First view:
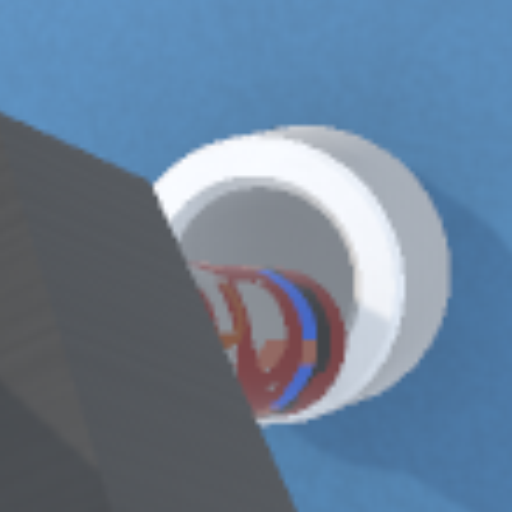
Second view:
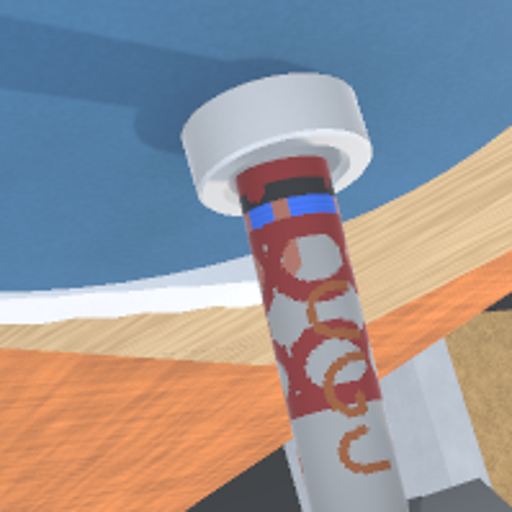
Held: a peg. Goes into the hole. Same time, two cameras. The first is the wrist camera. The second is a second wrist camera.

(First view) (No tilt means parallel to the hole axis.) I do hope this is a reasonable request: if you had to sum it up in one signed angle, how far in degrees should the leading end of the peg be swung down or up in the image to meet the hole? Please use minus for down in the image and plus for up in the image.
+9°
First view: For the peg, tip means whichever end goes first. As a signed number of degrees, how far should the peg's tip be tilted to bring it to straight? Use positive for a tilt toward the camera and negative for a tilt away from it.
+4°
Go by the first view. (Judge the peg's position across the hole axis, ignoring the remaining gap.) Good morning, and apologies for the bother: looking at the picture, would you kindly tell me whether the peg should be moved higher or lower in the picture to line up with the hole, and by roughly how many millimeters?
Higher, by 3.9 mm
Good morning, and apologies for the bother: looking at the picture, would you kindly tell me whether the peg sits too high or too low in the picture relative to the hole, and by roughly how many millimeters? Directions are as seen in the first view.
Too low, by 3.9 mm
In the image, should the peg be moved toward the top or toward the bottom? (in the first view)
Top
